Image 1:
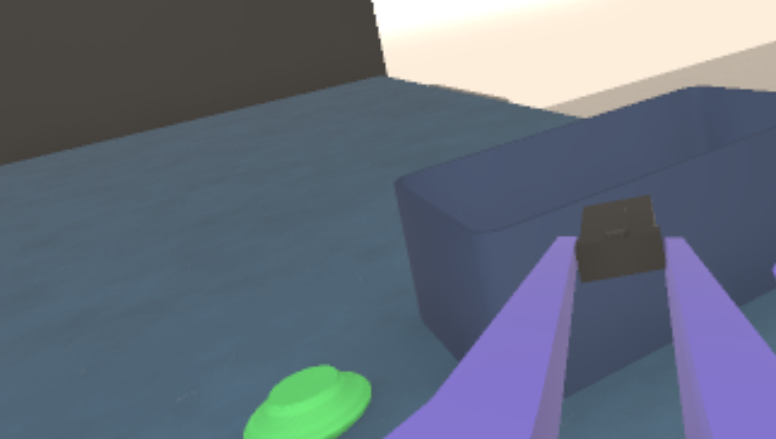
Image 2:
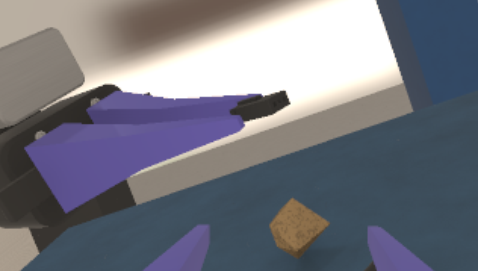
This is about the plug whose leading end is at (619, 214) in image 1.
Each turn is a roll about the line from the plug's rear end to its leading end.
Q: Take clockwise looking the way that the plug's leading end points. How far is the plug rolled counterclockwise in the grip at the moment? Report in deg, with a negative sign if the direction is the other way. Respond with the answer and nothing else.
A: 11
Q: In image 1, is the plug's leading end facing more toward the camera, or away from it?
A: Away
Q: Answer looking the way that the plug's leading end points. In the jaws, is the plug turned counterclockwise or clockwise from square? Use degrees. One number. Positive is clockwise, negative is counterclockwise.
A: -11
